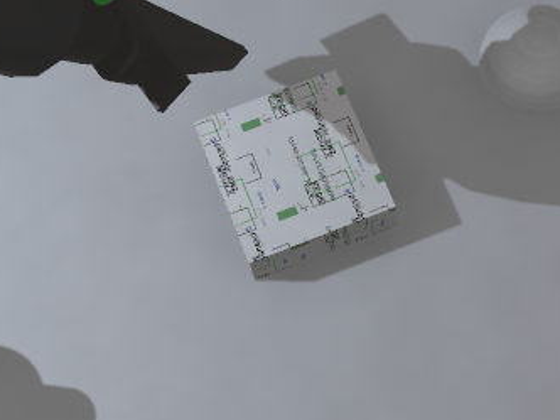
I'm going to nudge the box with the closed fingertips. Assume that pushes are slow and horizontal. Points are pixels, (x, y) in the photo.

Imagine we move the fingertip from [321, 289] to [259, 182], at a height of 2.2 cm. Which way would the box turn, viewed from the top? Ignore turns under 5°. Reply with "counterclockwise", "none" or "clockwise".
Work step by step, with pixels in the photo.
In the photo, it goes mostly up.
The center of mass is at [295, 174]. Projected to the push's height, it's at [294, 169].
The push's line passes left of the center of mass.
Pushing up, left of the center of mass, turns it clockwise.
Answer: clockwise
